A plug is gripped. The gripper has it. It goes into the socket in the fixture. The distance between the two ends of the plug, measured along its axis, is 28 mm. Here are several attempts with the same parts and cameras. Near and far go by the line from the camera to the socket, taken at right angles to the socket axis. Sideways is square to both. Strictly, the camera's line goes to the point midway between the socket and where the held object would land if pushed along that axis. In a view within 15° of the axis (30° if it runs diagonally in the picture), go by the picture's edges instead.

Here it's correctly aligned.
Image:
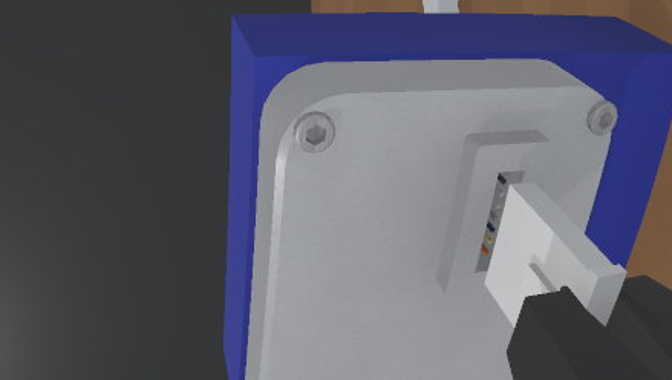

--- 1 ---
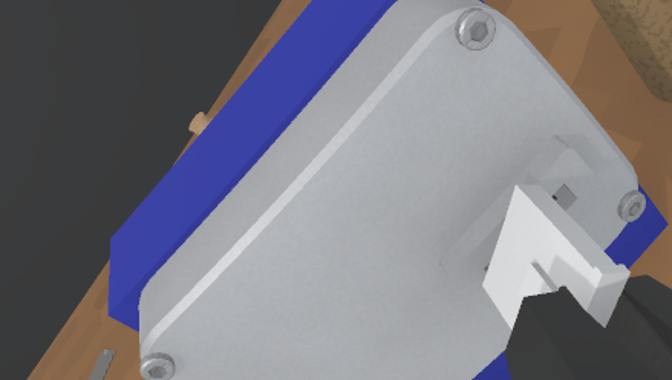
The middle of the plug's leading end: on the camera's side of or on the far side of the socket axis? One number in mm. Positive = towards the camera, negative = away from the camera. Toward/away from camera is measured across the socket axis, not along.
3.8
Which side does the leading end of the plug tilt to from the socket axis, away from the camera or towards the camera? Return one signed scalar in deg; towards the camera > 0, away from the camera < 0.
-1.8
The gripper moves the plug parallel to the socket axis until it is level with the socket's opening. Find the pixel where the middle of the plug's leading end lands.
(509, 234)

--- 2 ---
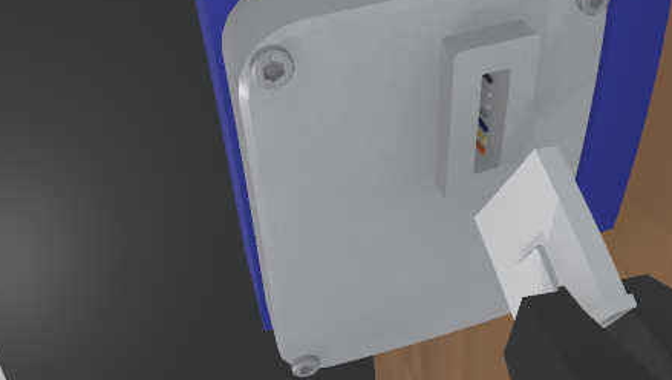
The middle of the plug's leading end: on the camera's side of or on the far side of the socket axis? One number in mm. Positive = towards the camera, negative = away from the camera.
-4.6
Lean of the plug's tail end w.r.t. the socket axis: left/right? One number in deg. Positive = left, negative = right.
9.7
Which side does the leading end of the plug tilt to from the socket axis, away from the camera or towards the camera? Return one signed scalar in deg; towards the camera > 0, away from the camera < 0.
16.2
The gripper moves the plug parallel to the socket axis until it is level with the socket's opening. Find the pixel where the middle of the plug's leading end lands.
(489, 148)

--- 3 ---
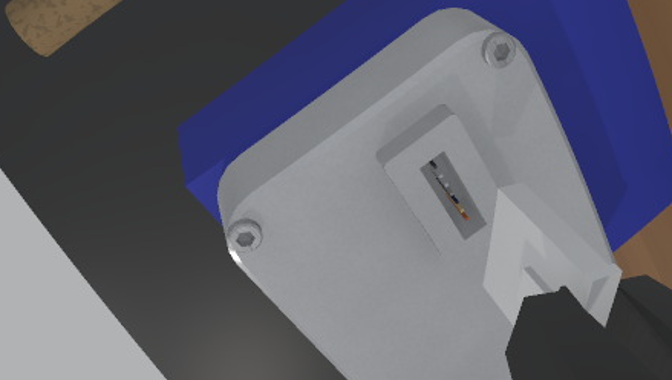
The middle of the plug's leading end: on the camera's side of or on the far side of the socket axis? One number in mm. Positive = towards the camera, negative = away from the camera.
-3.6
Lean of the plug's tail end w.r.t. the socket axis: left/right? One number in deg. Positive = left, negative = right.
-2.4
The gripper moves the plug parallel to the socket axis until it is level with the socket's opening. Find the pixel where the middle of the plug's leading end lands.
(473, 200)

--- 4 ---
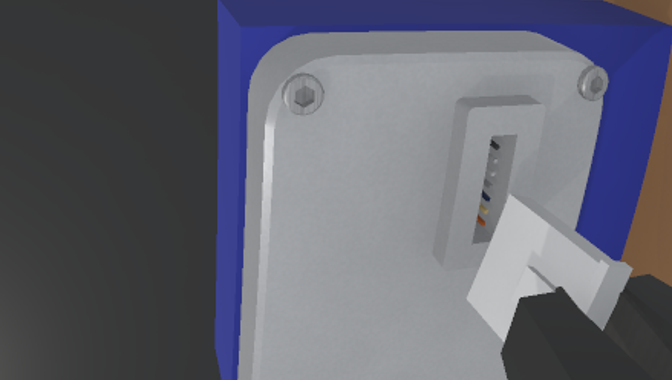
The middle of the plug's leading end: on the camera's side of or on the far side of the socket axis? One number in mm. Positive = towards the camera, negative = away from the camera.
-6.0
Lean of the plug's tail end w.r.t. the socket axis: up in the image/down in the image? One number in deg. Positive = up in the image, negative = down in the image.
3.7
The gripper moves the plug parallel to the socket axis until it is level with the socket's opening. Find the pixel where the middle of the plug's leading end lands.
(485, 235)
